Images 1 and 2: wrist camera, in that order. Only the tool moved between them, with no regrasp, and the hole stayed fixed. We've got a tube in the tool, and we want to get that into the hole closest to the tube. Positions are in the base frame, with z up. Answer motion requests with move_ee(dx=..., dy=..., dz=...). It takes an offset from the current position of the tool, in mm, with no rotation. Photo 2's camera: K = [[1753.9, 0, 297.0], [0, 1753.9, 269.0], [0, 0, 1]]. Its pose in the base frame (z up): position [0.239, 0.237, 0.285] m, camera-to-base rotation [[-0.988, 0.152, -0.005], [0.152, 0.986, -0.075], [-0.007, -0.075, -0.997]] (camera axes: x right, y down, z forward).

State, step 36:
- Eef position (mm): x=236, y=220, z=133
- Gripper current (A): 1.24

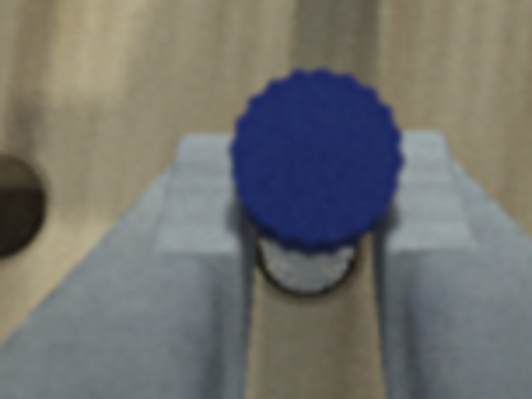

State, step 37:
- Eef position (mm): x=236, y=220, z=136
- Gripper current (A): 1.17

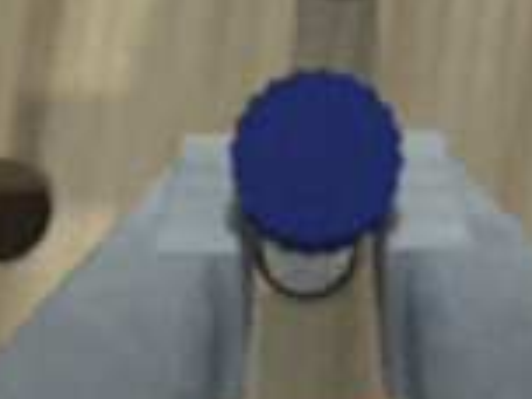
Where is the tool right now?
x=236, y=220, z=136
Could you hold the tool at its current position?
move_ee(dx=0, dy=0, dz=0)
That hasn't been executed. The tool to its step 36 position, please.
move_ee(dx=0, dy=0, dz=-3)
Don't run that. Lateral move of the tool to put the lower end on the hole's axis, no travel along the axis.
move_ee(dx=0, dy=-1, dz=0)
